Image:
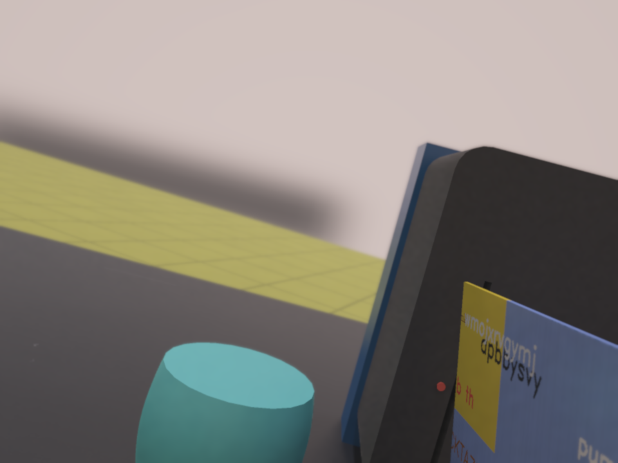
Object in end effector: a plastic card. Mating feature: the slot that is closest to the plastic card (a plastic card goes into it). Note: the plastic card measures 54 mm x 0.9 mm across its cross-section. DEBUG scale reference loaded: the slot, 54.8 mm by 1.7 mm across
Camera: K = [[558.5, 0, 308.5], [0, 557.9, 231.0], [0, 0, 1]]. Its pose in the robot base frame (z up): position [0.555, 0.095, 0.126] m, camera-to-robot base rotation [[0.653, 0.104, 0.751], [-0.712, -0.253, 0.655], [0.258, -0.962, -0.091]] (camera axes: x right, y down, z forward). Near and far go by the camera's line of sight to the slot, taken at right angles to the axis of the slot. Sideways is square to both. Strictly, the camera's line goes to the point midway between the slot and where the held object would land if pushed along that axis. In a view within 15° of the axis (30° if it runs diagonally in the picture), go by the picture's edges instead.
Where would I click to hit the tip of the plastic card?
(456, 399)
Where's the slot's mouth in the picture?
(455, 390)
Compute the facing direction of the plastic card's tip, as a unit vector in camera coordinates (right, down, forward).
[-0.07, -0.06, 1.00]
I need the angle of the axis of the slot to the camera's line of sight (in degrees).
23
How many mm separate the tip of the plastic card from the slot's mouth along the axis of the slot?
7.3 mm
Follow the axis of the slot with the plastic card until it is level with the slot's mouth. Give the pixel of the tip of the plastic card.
(450, 387)
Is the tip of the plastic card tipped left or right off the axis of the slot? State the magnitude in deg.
6° left
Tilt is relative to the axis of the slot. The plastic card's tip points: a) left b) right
a
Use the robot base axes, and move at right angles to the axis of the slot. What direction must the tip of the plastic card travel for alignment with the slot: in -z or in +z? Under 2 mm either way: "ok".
ok
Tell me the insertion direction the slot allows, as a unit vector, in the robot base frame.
[0.77, 0.64, 0.00]
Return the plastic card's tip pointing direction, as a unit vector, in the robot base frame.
[0.70, 0.71, -0.05]
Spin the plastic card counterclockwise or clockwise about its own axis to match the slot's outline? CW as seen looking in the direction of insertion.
Clockwise
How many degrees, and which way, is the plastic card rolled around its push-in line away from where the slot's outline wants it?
12° counterclockwise.
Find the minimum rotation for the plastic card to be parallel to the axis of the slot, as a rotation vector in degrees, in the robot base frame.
[2, -2, -6]
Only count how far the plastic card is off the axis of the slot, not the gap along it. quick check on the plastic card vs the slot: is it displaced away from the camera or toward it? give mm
toward the camera, 1.2 mm
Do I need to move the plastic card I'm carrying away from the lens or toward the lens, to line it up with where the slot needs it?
I need to move it away from the lens.
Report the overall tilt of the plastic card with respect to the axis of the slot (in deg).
7
